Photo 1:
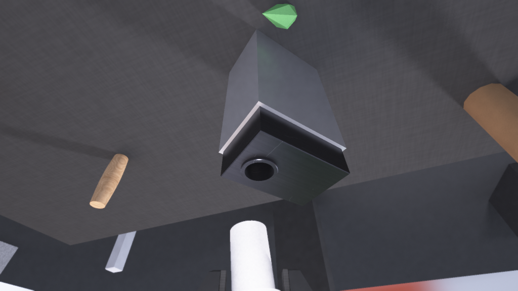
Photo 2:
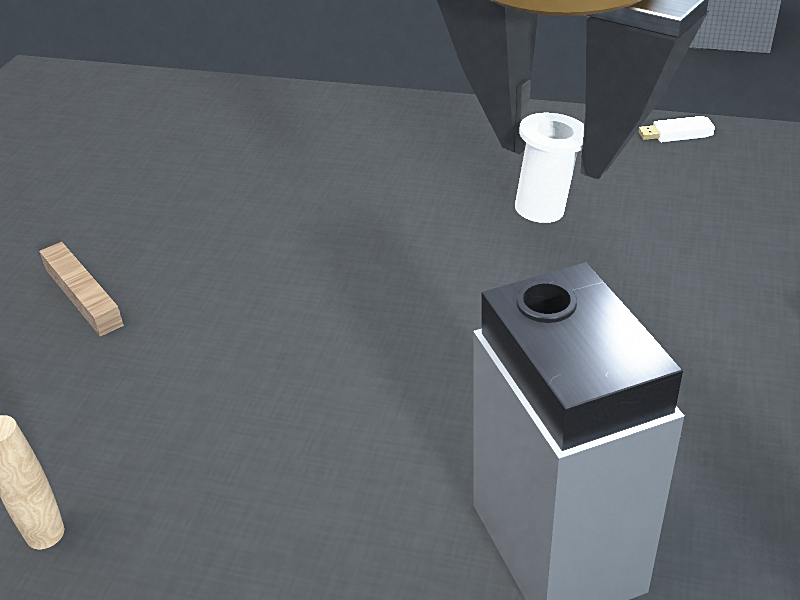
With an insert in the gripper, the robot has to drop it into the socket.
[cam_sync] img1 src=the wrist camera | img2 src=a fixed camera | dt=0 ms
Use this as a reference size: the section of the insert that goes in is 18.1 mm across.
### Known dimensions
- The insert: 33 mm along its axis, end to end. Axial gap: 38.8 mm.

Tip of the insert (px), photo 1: [248, 230]
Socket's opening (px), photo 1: [259, 172]
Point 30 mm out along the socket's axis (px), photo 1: [260, 216]
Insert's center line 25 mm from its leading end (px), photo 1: [253, 284]
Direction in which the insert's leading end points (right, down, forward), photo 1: [-0.11, -0.65, 0.76]
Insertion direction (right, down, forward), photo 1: [-0.02, -0.71, 0.71]
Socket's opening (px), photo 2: [546, 298]
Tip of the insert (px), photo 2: [539, 208]
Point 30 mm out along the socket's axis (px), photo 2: [550, 235]
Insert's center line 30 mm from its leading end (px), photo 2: [553, 136]
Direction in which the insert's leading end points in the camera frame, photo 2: [-0.08, 0.77, 0.63]
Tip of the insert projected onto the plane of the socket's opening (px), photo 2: [535, 290]
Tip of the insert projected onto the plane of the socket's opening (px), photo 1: [249, 170]
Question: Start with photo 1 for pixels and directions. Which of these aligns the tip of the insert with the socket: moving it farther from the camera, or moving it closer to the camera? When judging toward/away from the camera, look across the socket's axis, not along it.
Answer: Farther
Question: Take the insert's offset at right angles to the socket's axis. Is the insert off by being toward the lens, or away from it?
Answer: Toward the lens, 1.9 mm.
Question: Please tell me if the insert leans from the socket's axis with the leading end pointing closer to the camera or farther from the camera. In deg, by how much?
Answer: Farther, 5°
